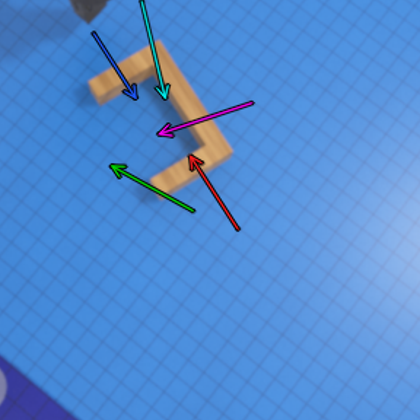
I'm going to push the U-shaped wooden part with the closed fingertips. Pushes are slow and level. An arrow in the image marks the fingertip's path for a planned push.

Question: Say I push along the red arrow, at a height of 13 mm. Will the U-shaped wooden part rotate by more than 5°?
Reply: No.
